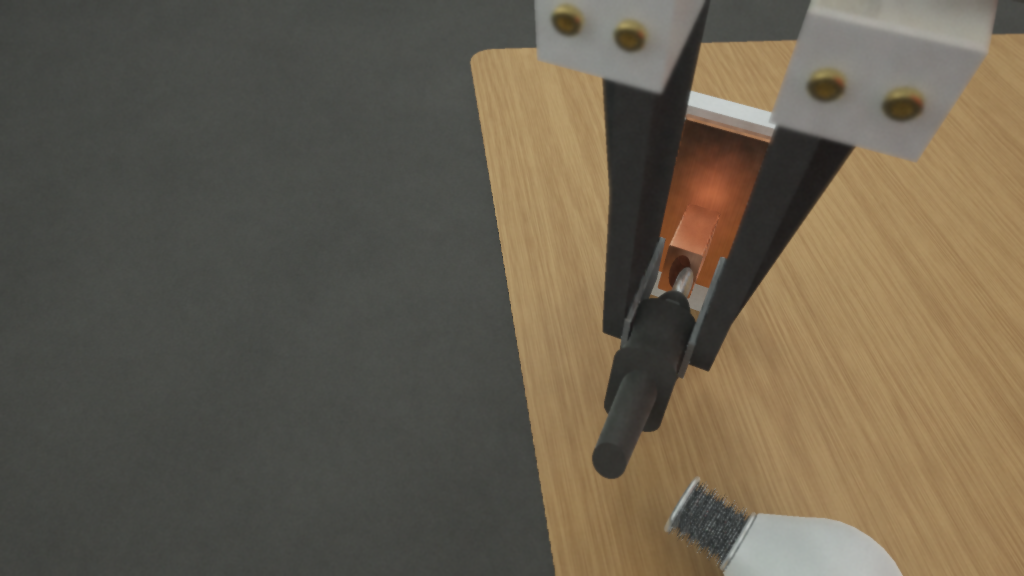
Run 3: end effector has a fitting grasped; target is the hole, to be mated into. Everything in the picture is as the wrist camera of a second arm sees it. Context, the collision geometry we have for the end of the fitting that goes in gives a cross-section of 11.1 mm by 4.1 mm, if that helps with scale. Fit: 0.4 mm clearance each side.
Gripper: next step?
Tilt the fitting's rear end 3 deg toward the camera, pivoting on its tip. Move the fitting 2.0 mm left and 1.3 mm toward the camera. Then slide it straight in.
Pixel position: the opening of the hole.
[679, 272]
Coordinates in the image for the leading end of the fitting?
[684, 281]
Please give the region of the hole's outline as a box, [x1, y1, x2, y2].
[668, 255, 690, 289]
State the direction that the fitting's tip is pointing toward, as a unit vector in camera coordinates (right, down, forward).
[0.43, -0.69, 0.58]
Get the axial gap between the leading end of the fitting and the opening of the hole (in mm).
0.9 mm
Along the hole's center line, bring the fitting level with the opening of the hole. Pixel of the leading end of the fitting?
[685, 279]
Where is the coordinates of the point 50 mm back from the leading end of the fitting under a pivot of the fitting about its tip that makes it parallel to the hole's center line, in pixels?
[617, 442]
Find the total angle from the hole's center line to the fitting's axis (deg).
3 deg
